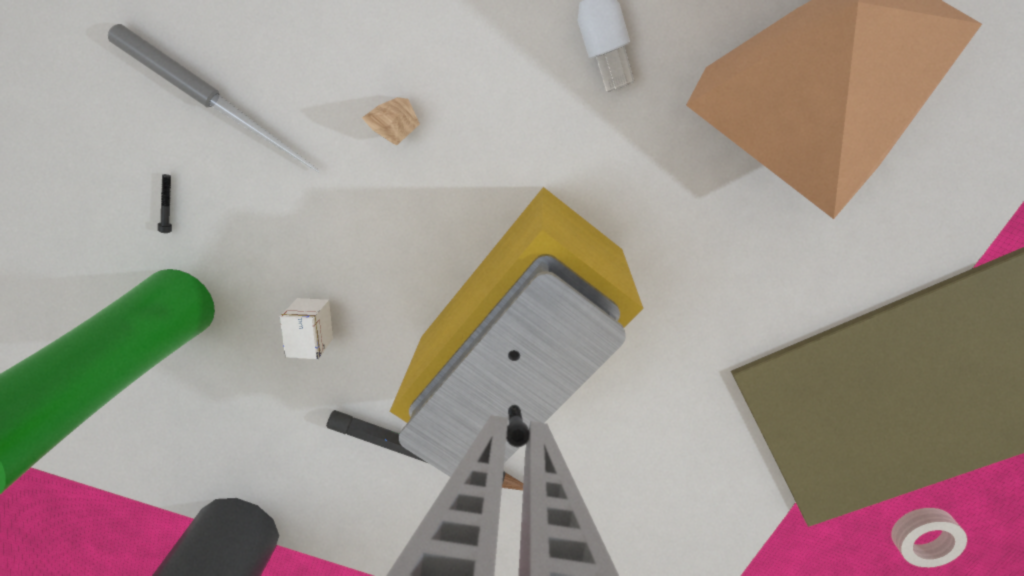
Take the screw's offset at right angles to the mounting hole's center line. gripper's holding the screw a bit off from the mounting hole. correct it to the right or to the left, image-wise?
to the left
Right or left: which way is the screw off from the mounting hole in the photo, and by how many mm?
Right, 1.9 mm
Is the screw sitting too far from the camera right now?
Yes
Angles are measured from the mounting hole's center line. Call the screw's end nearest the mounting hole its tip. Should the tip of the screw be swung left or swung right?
It should be swung right.
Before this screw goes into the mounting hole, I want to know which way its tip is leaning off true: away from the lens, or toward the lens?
Away from the lens
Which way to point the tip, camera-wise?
Toward the camera.
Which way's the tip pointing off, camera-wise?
Away from the camera.
